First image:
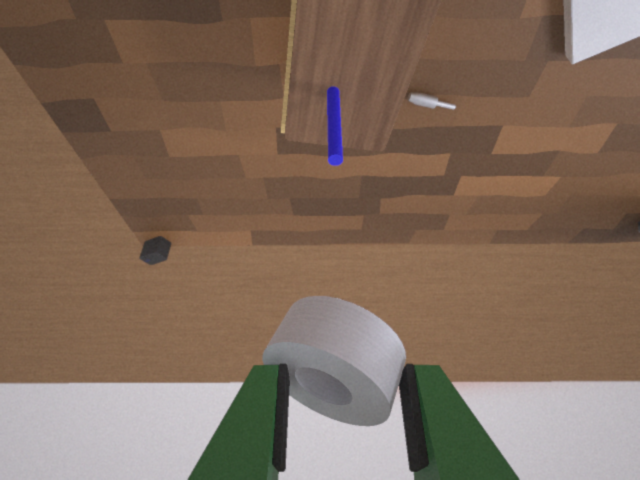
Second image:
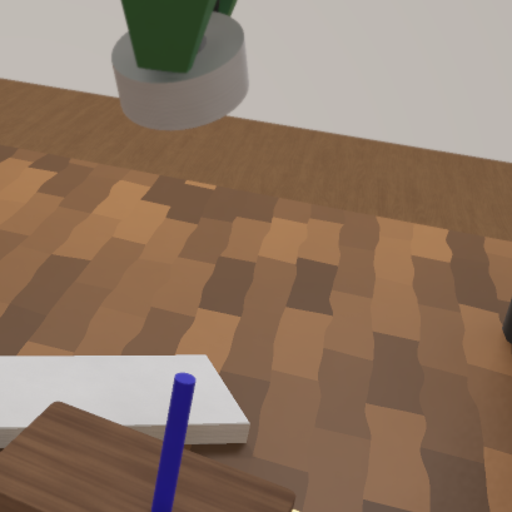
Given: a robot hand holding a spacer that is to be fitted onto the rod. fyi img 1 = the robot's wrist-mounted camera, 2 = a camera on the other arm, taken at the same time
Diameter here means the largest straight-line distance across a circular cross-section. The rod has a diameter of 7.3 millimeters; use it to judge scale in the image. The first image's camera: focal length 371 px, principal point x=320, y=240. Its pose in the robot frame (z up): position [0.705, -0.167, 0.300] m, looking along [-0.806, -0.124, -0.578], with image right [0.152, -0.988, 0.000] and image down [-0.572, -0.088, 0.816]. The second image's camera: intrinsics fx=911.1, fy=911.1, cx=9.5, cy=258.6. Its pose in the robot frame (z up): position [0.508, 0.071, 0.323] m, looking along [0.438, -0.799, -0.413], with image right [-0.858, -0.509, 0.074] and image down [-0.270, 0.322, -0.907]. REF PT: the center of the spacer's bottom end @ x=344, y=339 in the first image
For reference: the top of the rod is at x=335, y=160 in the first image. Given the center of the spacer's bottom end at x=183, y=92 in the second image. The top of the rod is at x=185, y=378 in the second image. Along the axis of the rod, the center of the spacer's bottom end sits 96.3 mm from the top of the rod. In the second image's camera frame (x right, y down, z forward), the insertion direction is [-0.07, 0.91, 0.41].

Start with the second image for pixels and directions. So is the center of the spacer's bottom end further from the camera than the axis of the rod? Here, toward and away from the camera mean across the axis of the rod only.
Yes
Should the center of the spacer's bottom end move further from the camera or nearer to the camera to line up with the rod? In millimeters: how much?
2.1 mm nearer
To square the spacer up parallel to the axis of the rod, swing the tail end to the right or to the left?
Right
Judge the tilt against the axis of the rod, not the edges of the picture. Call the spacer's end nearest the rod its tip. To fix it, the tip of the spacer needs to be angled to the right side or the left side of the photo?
It needs to be angled to the left side.
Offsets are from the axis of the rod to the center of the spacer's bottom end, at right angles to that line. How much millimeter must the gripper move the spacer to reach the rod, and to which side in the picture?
15.3 mm to the right
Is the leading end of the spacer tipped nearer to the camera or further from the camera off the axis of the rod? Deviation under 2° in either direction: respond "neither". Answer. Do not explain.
Further
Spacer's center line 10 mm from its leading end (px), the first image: x=331, y=366
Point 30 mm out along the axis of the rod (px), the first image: x=337, y=206
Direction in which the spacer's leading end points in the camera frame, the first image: [0.40, -0.62, 0.67]
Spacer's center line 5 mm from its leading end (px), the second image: x=181, y=78
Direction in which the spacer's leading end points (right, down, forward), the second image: [0.26, 0.71, 0.66]
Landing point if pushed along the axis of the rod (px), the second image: x=141, y=366
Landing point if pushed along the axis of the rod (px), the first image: x=336, y=134
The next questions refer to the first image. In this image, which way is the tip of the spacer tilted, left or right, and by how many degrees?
Right, 22.8 degrees
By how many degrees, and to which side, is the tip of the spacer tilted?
22.8° to the right
